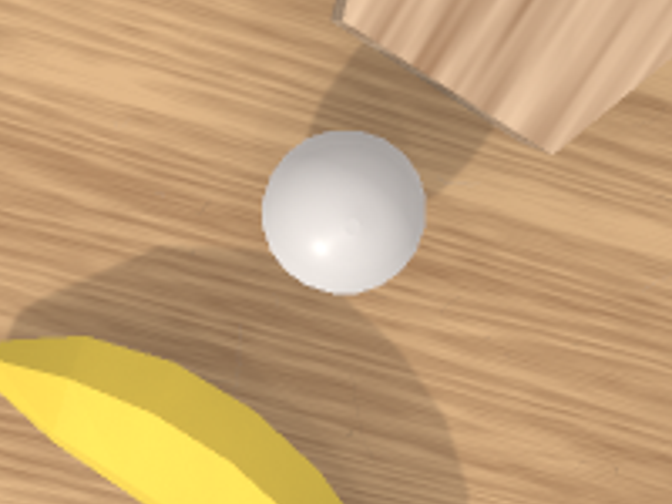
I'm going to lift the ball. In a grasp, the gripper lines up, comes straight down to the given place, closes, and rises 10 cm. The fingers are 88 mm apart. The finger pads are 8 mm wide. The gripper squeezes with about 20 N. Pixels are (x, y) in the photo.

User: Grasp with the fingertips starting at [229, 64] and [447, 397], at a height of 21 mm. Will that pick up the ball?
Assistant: Yes
